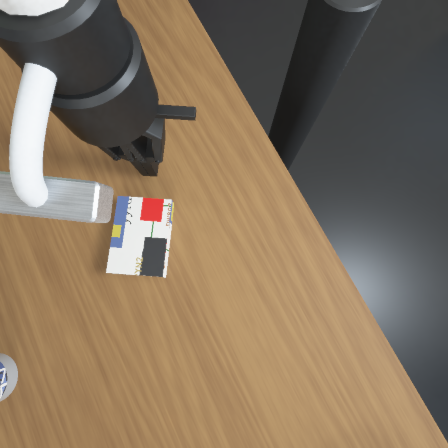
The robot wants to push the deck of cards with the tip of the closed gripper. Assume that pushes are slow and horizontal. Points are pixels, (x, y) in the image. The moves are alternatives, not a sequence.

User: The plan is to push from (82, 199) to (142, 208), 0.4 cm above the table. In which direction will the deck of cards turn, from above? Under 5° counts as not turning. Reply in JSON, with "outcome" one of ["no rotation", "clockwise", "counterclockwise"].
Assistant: {"outcome": "clockwise"}

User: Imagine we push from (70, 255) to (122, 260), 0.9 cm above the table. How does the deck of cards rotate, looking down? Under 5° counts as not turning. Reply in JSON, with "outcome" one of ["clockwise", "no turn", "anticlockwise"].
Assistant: {"outcome": "anticlockwise"}

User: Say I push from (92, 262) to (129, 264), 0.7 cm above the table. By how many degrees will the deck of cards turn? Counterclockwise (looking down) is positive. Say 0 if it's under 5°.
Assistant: 25
